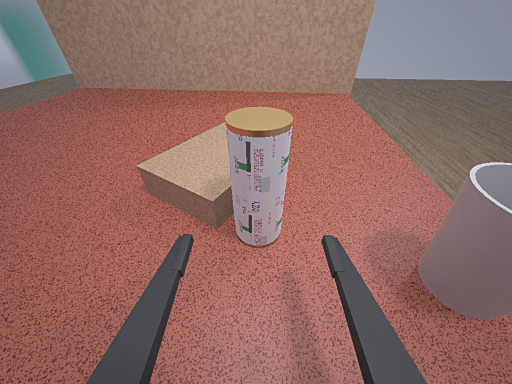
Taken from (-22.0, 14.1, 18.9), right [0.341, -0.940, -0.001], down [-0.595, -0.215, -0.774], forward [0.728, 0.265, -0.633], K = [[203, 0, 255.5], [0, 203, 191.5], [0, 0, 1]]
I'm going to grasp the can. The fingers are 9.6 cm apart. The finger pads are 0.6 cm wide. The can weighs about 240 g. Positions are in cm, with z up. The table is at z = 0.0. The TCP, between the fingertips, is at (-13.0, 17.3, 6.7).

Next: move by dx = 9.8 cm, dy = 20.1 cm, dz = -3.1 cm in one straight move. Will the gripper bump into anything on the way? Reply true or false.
true

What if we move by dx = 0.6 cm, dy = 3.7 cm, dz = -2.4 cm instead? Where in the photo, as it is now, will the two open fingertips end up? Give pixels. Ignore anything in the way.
(166, 237) and (273, 238)

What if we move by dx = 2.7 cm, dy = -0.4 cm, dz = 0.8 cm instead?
(214, 207) and (332, 208)
